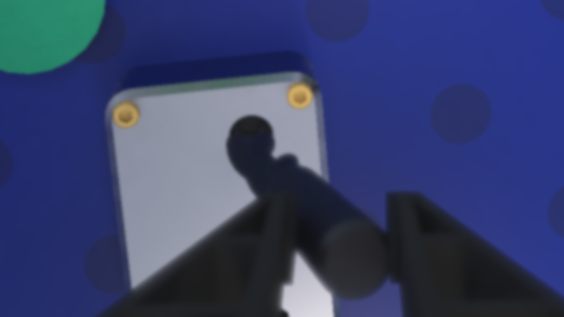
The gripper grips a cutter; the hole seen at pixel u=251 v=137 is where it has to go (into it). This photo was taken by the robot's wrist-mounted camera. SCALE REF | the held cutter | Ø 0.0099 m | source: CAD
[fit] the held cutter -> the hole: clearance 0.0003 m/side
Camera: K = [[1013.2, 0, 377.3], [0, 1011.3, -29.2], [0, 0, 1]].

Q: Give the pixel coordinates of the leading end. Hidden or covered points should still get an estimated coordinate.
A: [248, 147]
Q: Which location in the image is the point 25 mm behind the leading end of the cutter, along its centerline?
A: [268, 168]
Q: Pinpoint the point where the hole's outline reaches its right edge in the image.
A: [272, 135]
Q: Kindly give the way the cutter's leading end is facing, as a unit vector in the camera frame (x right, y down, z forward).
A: [-0.27, 0.01, 0.96]
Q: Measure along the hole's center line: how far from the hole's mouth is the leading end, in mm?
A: 37.5 mm
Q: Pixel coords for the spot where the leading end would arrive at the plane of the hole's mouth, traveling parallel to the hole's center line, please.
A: [246, 98]
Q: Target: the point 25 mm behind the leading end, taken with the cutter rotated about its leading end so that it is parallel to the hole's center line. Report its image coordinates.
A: [250, 190]
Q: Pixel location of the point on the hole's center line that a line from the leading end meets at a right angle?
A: [254, 191]
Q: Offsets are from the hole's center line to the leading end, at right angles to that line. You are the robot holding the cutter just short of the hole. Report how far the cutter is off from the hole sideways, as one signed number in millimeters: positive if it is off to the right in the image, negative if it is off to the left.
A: -0.8 mm
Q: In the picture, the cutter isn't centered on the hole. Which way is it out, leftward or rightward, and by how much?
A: Leftward, 0.8 mm
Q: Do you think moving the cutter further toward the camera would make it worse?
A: Yes
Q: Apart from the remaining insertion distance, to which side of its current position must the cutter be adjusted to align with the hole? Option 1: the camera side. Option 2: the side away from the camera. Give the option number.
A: 2
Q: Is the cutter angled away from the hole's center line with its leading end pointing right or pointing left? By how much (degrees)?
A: 8° left
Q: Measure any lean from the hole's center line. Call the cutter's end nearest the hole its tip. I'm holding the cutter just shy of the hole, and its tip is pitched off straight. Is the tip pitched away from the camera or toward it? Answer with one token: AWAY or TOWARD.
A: AWAY
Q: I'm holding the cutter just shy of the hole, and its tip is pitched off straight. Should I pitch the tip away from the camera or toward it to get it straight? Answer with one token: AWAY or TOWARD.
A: TOWARD
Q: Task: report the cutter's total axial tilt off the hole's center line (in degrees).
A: 12
